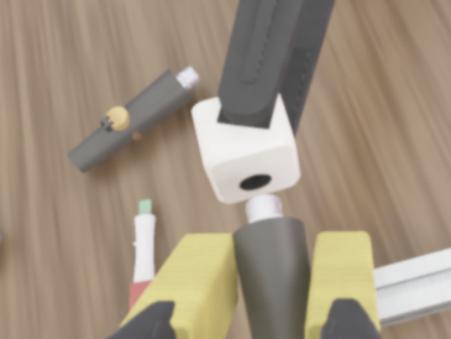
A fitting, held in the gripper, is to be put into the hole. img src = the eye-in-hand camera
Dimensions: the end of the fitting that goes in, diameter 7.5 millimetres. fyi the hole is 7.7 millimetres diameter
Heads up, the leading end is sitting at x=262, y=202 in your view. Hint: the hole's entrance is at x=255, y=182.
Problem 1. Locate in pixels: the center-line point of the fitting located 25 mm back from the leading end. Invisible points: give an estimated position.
x=282, y=317
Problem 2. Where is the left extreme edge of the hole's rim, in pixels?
x=239, y=186
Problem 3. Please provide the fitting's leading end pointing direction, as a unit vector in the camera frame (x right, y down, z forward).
[-0.22, -0.83, 0.51]
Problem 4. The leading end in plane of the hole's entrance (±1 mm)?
No
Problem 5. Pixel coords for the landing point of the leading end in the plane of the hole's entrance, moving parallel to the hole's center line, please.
x=252, y=161
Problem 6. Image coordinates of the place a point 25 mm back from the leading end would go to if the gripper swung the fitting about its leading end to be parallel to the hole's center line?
x=293, y=314
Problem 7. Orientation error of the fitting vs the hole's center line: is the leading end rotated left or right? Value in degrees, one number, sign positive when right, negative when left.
5
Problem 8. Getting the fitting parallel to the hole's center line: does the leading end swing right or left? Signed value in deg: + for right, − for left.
-5
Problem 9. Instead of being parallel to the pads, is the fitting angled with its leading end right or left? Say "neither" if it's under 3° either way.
Left
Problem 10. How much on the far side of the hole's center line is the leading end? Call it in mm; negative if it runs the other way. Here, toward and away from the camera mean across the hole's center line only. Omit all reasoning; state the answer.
-10
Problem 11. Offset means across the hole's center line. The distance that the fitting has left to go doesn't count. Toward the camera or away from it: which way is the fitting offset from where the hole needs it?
Toward
